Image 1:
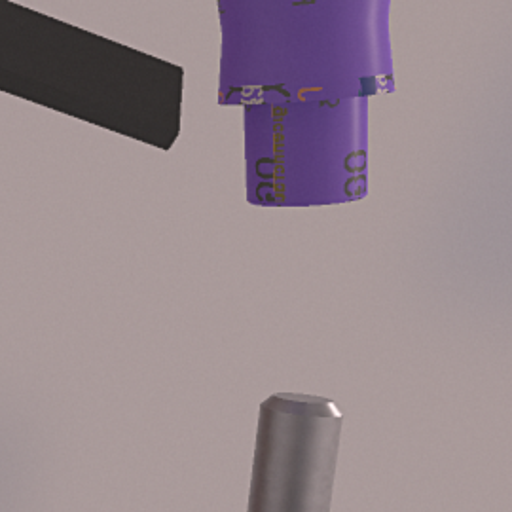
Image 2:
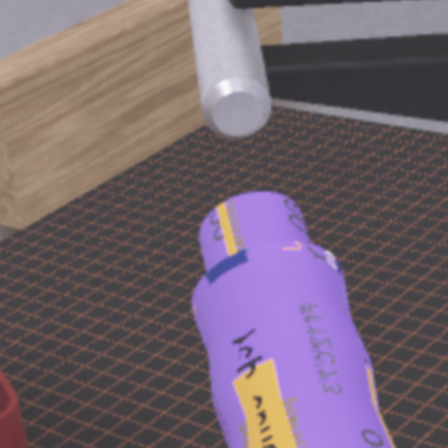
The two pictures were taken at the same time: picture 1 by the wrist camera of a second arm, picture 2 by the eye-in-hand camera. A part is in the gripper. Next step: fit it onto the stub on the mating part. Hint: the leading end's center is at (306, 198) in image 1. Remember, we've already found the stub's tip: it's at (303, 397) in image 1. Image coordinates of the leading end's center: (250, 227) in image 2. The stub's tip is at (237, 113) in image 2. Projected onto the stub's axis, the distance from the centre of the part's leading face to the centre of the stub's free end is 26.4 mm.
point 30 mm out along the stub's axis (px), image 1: (332, 172)
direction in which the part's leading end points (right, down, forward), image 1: [0.08, 0.94, 0.32]
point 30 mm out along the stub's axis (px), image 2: (255, 227)
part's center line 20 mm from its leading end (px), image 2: (277, 332)
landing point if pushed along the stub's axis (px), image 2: (235, 129)
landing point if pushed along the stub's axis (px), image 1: (281, 395)
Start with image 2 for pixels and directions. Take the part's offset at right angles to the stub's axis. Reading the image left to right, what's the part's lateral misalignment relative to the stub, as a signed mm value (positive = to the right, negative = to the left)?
-0.8 mm
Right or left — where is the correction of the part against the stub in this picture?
Right
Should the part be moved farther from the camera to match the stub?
No
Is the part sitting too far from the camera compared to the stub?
Yes
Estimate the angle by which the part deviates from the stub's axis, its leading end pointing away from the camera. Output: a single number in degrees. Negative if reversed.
-11
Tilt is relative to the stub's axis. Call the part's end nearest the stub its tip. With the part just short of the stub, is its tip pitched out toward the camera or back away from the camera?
Out toward the camera
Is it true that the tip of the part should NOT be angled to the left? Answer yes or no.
yes
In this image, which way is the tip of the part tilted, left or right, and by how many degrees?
Left, 4 degrees
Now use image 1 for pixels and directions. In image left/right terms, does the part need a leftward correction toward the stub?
No
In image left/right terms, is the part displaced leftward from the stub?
Yes
